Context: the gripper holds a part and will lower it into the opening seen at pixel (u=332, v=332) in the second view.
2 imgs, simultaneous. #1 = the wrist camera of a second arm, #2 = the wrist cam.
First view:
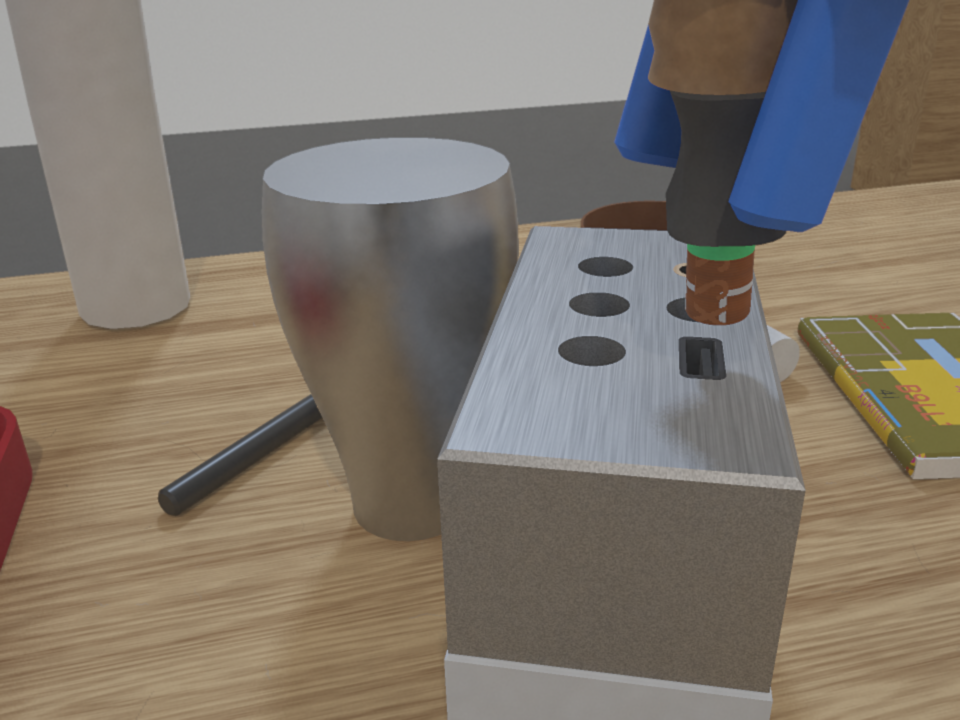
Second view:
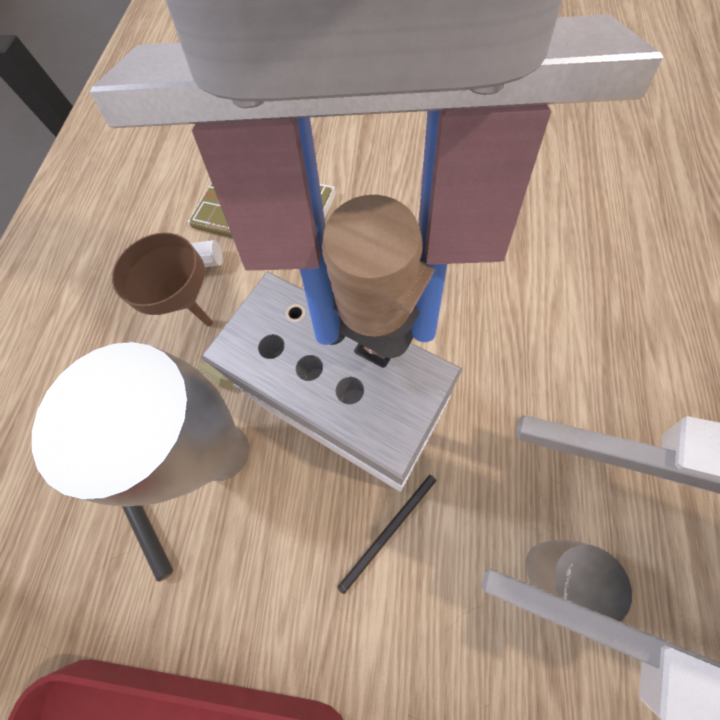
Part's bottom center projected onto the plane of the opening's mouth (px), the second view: (377, 351)
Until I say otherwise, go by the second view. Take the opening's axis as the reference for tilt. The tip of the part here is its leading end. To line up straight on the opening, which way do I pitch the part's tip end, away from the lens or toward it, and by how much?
Toward the lens, 5°
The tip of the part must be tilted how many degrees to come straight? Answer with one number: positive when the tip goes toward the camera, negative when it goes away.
+5°
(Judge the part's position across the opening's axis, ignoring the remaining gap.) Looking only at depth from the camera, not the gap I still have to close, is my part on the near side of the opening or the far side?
It's on the near side.
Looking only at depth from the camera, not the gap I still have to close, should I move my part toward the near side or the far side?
Toward the far side.
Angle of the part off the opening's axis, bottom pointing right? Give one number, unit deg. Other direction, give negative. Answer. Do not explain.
-1
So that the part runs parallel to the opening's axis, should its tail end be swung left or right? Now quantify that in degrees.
1° left
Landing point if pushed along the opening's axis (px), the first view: (712, 360)
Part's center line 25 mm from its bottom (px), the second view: (374, 315)
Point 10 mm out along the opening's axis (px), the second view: (328, 321)
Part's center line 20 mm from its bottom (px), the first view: (723, 185)
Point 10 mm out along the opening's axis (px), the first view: (703, 256)
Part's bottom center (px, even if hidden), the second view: (376, 342)
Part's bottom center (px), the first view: (717, 311)
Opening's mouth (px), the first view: (697, 309)
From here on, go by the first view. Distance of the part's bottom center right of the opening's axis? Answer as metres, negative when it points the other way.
0.0031
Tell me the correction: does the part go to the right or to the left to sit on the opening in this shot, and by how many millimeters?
To the left, 3.1 millimeters
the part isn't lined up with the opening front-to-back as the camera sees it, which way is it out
forward, toward the camera
